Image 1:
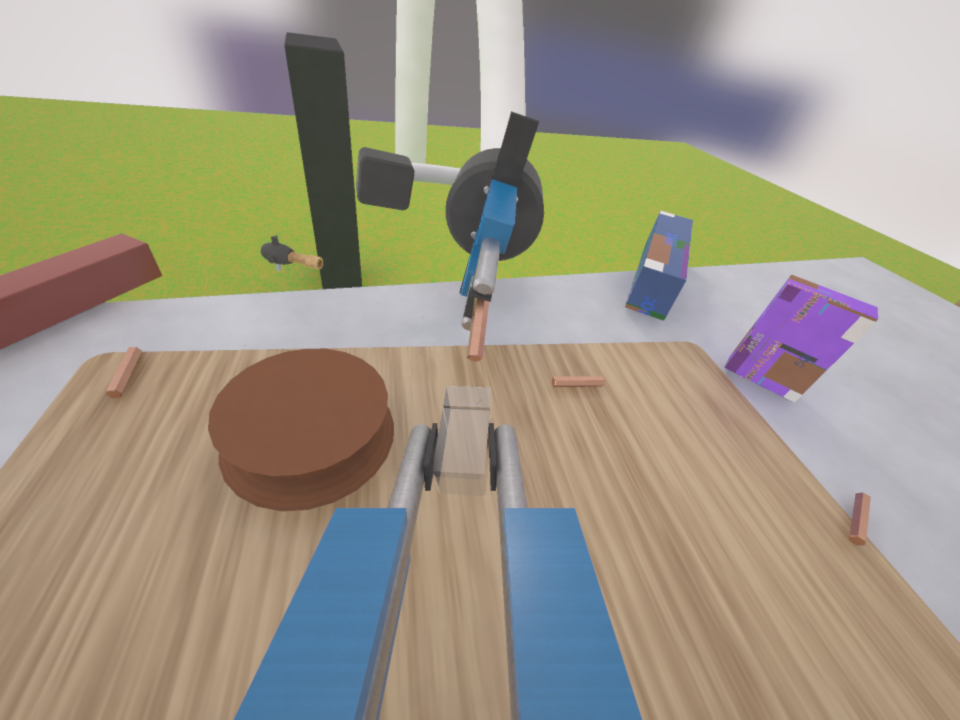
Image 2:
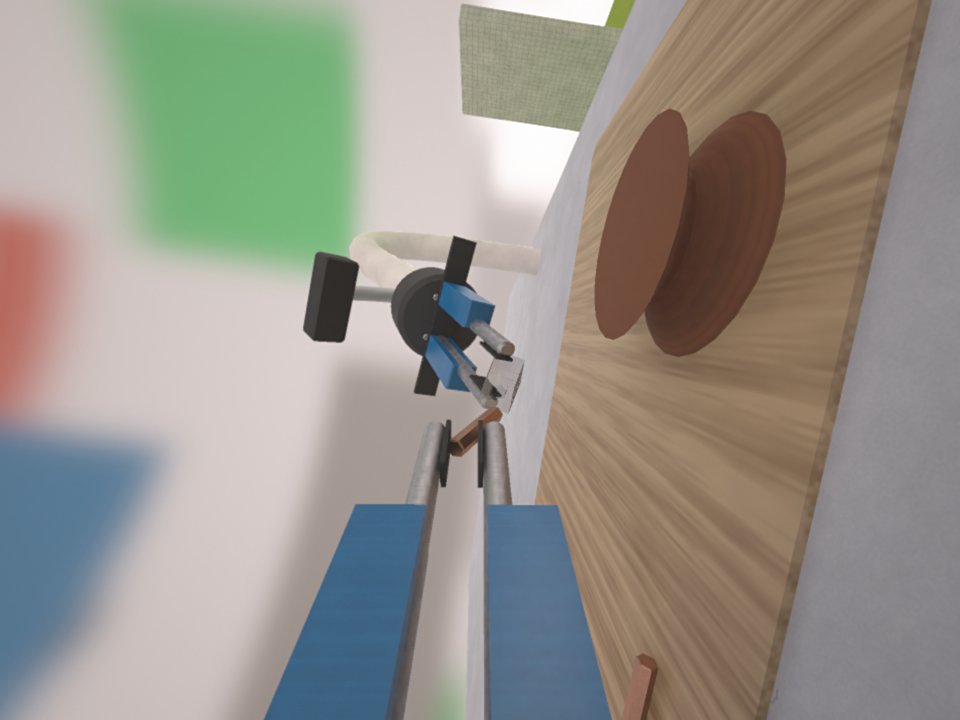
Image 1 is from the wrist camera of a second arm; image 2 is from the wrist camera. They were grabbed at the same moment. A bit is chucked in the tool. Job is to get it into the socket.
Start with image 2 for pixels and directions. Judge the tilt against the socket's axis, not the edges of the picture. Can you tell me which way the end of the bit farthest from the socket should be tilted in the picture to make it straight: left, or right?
Right
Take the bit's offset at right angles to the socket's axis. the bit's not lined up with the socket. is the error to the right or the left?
to the right
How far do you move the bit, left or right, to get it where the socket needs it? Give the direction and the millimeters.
1.5 mm left
